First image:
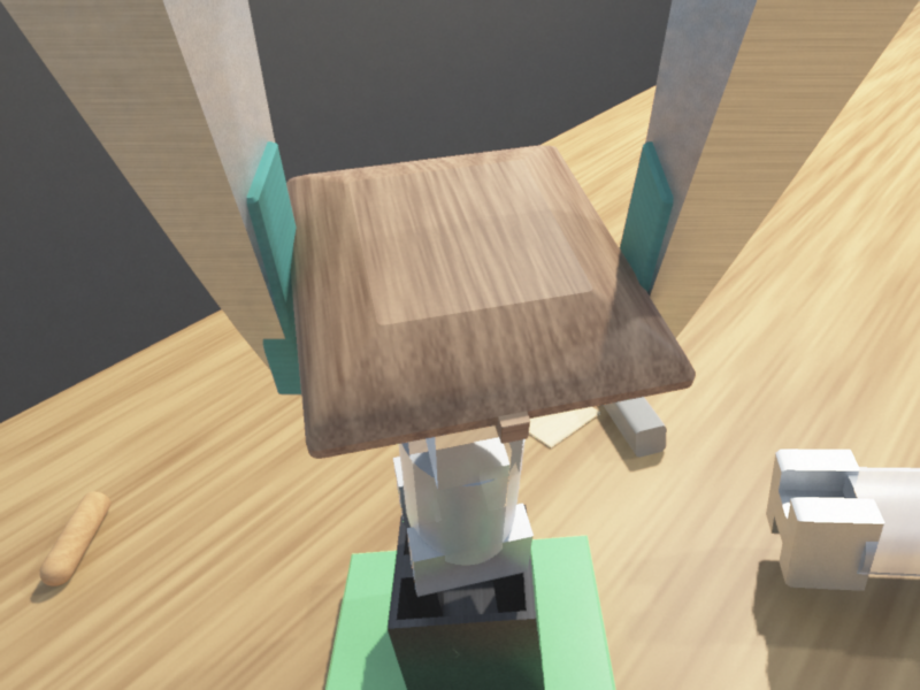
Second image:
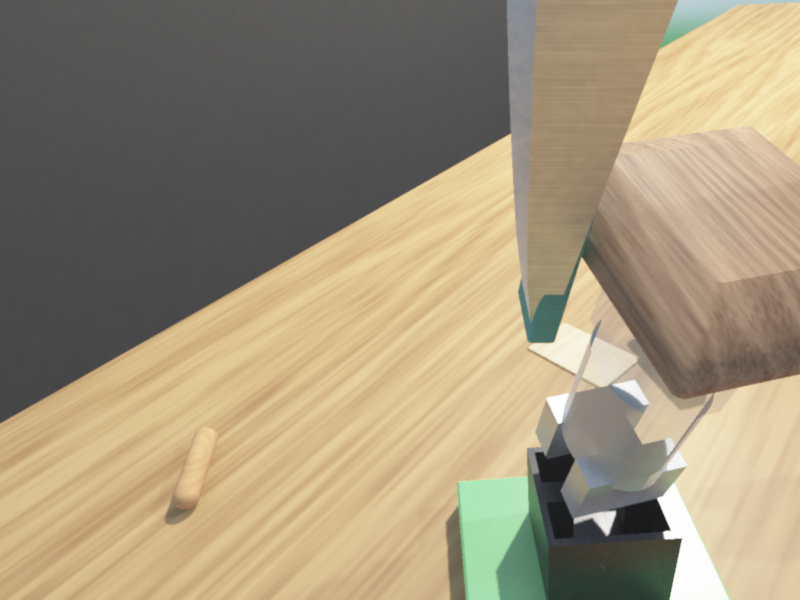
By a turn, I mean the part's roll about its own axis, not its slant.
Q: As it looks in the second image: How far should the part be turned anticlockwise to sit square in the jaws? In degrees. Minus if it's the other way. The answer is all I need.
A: -13

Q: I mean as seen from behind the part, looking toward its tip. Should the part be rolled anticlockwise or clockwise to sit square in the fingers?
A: Clockwise
